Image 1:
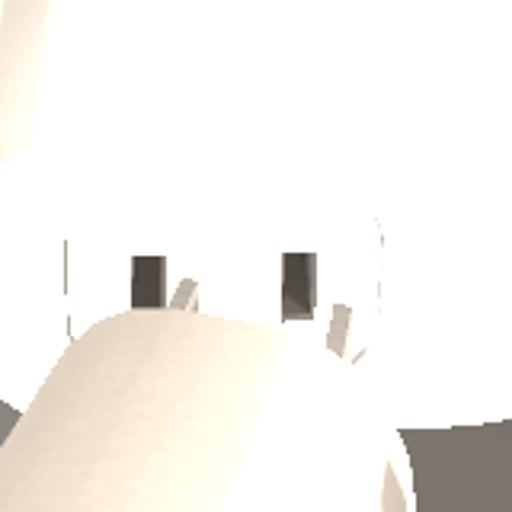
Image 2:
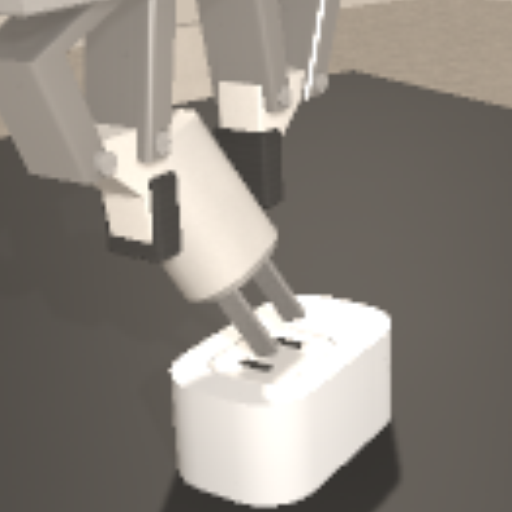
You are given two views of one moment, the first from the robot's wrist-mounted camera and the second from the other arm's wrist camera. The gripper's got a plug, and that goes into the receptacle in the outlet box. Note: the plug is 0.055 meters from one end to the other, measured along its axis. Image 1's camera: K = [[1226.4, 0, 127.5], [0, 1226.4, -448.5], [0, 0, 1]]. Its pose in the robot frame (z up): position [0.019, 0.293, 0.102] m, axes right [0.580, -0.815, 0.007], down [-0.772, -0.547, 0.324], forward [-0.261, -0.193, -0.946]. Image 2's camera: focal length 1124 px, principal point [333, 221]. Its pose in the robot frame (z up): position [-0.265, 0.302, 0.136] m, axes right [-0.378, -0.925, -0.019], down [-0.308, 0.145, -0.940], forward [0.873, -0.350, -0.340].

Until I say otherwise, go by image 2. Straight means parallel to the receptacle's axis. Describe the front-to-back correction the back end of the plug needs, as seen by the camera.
Leaning toward the camera

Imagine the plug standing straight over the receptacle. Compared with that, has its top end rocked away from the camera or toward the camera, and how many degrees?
Away from the camera, 2.6 degrees.

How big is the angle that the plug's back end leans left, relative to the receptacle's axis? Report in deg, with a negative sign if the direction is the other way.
30.6

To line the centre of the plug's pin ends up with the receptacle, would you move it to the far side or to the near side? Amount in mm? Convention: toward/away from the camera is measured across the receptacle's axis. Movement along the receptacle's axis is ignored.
2.1 mm to the near side
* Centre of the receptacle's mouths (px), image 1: [223, 289]
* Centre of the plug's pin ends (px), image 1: [265, 330]
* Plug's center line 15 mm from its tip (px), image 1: [232, 430]
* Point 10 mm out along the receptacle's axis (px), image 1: [234, 405]
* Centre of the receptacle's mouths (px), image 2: [272, 353]
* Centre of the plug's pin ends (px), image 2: [283, 336]
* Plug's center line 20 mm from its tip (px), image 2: [233, 266]
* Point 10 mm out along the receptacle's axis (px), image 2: [270, 312]
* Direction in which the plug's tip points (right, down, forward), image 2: [0.53, 0.80, 0.28]
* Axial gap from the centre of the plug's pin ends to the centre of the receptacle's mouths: 3.1 mm
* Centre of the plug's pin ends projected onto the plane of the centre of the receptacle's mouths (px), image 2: [283, 349]
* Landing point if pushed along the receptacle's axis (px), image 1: [260, 296]

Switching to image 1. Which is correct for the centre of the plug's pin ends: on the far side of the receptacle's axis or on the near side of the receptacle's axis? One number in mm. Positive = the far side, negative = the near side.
1.2
